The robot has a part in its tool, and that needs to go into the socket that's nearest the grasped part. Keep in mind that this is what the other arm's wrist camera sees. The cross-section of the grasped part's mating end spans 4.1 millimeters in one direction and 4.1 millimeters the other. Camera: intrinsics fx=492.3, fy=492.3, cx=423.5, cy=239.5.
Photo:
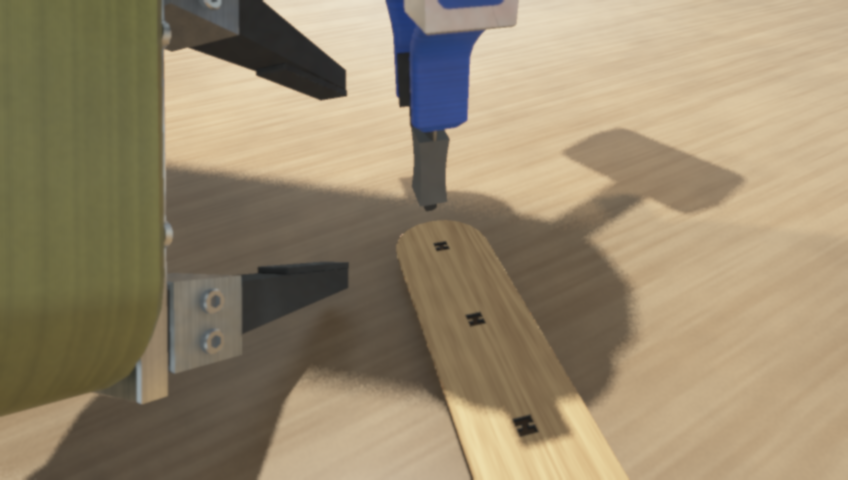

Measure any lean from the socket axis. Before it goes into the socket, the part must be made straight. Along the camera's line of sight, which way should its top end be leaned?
Away from the camera
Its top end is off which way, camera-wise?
Toward the camera.
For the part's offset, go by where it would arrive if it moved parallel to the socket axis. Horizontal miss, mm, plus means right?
-4 mm
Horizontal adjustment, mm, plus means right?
4 mm
